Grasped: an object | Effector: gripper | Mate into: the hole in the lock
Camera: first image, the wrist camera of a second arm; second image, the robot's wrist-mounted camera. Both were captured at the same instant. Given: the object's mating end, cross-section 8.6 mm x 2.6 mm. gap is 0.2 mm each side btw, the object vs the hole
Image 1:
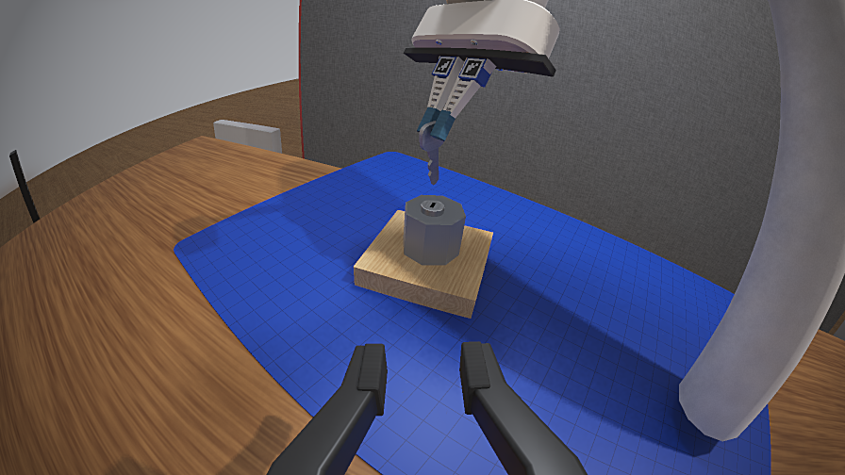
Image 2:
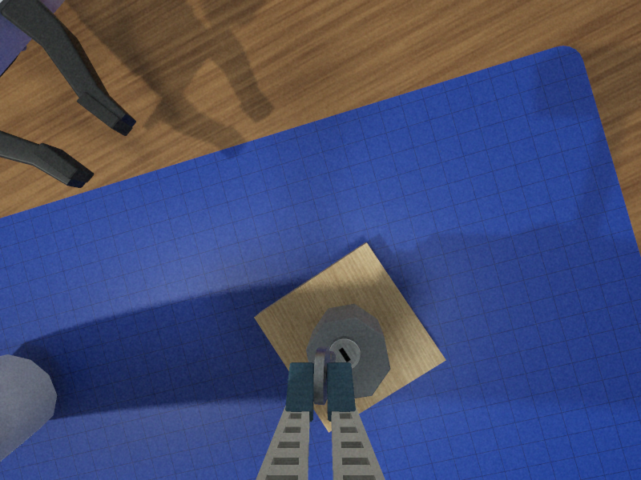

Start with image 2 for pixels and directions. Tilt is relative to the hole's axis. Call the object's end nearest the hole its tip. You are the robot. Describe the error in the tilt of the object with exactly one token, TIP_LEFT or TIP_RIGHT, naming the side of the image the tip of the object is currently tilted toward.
TIP_RIGHT
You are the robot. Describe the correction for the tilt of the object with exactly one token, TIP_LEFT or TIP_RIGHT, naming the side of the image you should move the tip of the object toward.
TIP_LEFT
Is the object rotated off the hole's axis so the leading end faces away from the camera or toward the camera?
Away
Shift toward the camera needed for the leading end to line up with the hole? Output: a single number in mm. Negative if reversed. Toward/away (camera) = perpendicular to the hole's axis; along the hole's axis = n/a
-7.3
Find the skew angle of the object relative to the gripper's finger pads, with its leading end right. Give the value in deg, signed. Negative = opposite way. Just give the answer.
+8
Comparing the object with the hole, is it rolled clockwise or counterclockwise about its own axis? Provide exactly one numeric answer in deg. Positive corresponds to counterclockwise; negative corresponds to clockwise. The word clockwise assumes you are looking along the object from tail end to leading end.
-34
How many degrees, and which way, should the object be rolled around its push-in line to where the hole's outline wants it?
34° counterclockwise.
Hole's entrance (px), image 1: (432, 205)
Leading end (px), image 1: (433, 183)
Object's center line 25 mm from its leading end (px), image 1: (432, 155)
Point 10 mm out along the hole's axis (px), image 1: (434, 194)
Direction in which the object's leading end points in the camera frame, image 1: [0.04, 0.71, 0.70]
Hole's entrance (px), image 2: (344, 354)
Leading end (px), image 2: (333, 356)
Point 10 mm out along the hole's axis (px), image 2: (344, 361)
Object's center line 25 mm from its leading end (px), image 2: (327, 366)
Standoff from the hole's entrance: 23.8 mm
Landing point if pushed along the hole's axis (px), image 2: (334, 341)
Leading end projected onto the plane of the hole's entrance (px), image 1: (430, 210)
